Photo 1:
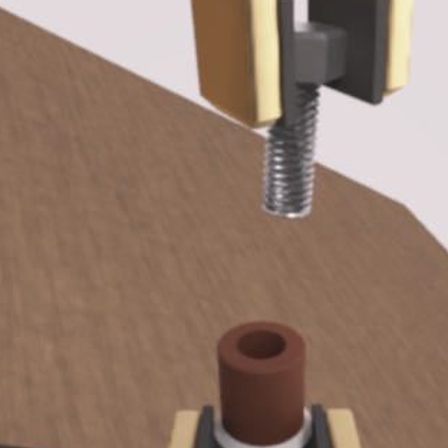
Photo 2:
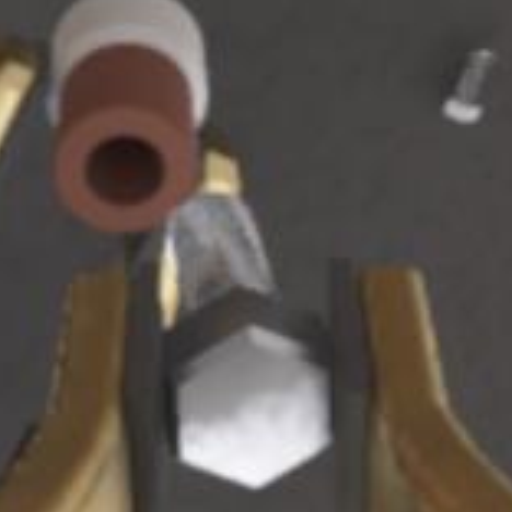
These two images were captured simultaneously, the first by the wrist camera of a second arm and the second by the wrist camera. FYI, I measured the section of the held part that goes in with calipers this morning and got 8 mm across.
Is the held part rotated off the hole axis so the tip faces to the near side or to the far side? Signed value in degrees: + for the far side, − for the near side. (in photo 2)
1
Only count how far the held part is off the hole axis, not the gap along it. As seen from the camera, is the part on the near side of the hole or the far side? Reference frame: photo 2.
near
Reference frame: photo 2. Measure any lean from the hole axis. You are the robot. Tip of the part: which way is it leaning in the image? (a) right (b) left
b
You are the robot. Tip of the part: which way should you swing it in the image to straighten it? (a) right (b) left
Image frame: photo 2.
a
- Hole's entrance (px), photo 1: [261, 344]
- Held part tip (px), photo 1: [286, 209]
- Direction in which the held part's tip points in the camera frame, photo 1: [-0.03, 0.88, 0.47]
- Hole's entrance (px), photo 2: [125, 170]
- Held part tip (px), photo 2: [209, 227]
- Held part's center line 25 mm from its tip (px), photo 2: [249, 392]
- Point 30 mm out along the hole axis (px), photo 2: [121, 340]
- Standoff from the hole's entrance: 0.0206 m
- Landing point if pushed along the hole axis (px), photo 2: [201, 123]
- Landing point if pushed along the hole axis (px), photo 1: [285, 316]
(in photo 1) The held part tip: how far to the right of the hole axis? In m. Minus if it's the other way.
0.0042
